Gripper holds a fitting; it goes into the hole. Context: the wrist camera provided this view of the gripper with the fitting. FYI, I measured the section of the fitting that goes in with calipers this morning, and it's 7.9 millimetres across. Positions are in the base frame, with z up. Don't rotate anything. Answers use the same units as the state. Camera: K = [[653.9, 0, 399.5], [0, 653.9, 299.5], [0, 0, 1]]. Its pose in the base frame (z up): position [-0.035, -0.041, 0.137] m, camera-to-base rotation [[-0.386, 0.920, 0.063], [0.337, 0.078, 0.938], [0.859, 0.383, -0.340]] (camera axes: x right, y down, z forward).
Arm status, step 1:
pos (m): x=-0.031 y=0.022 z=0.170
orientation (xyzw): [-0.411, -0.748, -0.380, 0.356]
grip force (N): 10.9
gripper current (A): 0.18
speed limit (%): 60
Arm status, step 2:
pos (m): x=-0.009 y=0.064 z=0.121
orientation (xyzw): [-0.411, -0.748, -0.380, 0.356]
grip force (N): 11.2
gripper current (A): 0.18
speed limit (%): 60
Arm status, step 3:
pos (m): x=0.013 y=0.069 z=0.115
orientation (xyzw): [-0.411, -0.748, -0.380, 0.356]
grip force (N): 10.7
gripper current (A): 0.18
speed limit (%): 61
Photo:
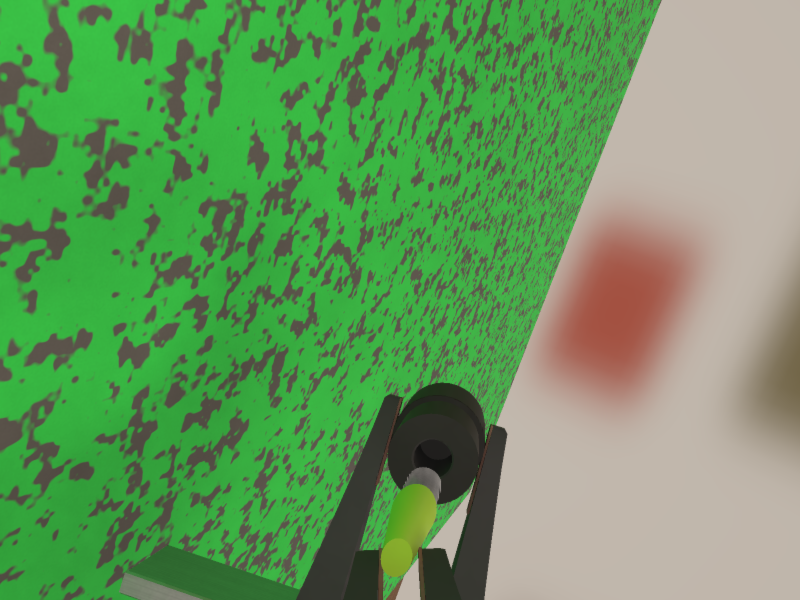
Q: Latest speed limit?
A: 61%
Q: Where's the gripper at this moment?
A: x=0.013 y=0.069 z=0.115
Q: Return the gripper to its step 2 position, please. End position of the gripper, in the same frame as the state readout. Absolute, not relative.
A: x=-0.009 y=0.064 z=0.121
